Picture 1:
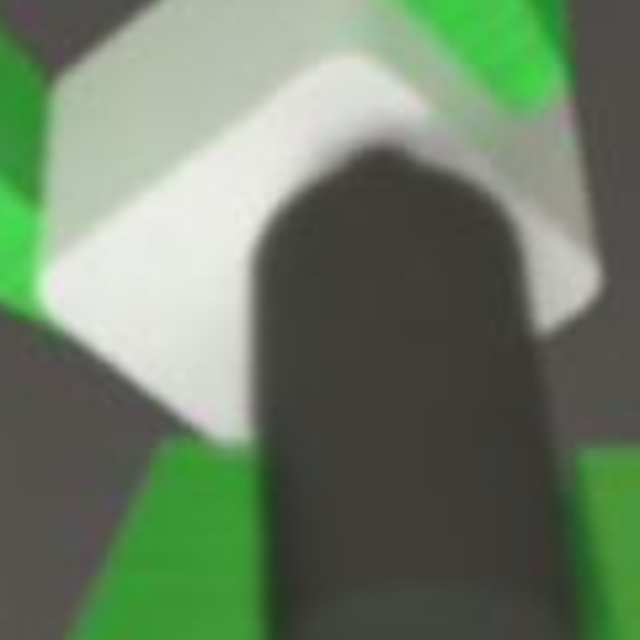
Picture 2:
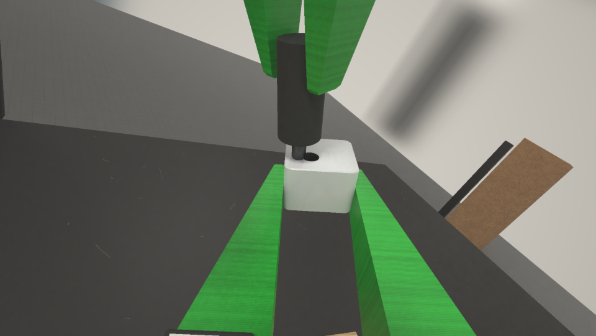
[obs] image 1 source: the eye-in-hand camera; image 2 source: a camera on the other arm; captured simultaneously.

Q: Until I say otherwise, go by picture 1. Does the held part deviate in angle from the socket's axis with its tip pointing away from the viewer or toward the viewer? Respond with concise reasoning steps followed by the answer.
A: Tip at (379, 178)
30 mm back along its center line: (411, 575)
If it were straight, that would be at (411, 600)
The difference has a component of 24.3 px toward the viewer
At about 14.98 px/mm, that's 24.3 / 14.98 = 1.6 mm
Its back end leans asin(1.6 / 30) = 3° that way, so its tip points away from the viewer
=> Away

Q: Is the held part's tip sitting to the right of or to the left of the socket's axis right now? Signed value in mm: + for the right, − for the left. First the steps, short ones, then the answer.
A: Tip at (379, 178), socket at (331, 224)
Gap along the axis ≈ 0.3 mm
Pushed straight in, it lands at (379, 174)
Its miss has a component of 50.9 px to the right
Scale that way ≈ 18.62 px/mm
Offset = 50.9 / 18.62 = 2.7 mm
=> 2.7

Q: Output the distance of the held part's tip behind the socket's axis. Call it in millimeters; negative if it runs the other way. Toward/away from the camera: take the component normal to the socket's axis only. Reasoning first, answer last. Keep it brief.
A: Picture 1: tip at (379, 178), socket at (331, 224)
Picture 2: tip at (298, 156), socket at (310, 156)
Let g be the gap along the axis, d the offset away from picture 1's camera, and s the offset to the right in picture 1
s ≈ 2.7 mm
In picture 1 it looks -2.3 mm out along the axis: 0.64 g + 0.77 d - 0.01 s = -2.3
In picture 2 it looks -0.3 mm out along the axis: 0.86 g + 0.43 d + 0.28 s = -0.3
Solving: g = 0.4 mm, d = -3.3 mm
=> -3.3
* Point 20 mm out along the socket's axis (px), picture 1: (345, 489)
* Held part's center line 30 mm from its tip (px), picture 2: (302, 67)
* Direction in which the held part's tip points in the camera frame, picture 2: [-0.03, 0.81, 0.58]
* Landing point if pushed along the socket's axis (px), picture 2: (298, 157)

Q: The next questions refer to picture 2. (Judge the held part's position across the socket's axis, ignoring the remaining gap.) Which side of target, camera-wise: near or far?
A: Near.

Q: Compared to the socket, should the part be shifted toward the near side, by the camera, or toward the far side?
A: Toward the far side, 1.1 mm.
